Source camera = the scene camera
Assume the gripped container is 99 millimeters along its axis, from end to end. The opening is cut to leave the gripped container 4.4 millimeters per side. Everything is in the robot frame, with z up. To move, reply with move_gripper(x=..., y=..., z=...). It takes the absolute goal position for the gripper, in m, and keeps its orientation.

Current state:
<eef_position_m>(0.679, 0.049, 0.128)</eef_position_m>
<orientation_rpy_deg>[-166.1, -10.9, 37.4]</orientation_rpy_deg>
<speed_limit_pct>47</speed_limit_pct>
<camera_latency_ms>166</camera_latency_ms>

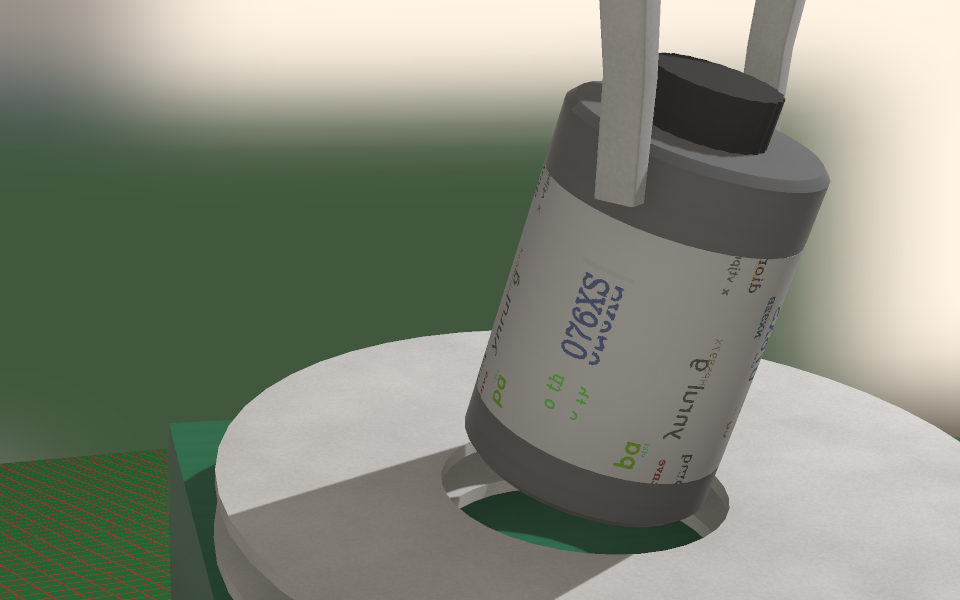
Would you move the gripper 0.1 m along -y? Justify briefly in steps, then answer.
Now at (0.679, 0.049, 0.128)
Move by (0.000, -0.100, 0.000)
x: 0.679 + 0.000 = 0.679
y: 0.049 - 0.100 = -0.051
z: 0.128 + 0.000 = 0.128
Answer: move_gripper(x=0.679, y=-0.051, z=0.128)
